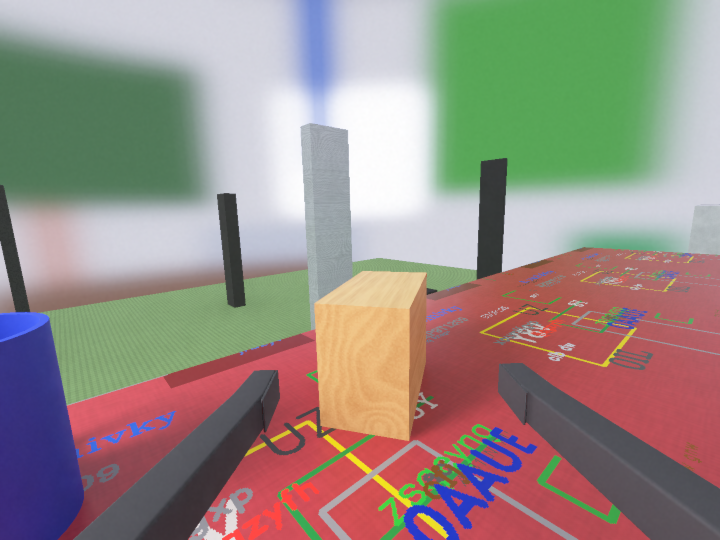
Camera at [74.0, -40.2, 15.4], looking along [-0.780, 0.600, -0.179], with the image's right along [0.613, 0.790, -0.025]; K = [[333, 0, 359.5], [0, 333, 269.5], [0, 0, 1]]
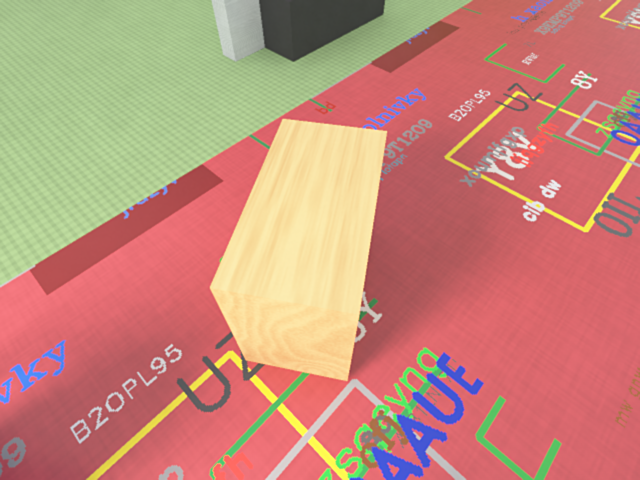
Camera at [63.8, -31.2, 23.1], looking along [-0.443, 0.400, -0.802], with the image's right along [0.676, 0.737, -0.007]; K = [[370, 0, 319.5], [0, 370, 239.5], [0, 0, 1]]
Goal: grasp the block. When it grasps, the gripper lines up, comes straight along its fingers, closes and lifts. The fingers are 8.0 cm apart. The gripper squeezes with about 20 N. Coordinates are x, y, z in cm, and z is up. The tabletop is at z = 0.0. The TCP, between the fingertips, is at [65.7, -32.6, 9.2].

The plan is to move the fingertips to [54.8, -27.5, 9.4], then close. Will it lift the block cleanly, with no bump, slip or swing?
No

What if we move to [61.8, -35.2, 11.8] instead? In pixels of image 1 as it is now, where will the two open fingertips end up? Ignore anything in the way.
[172, 306] and [375, 300]

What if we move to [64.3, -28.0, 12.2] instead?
[355, 280] and [527, 275]

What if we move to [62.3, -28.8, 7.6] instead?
[323, 362] and [476, 358]

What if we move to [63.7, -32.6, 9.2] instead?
[258, 364] and [453, 359]

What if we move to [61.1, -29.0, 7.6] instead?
[307, 356] and [453, 352]

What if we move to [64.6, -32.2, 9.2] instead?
[276, 370] and [478, 364]

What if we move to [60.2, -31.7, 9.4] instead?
[250, 332] and [408, 328]

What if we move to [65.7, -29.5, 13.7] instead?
[345, 254] and [546, 249]
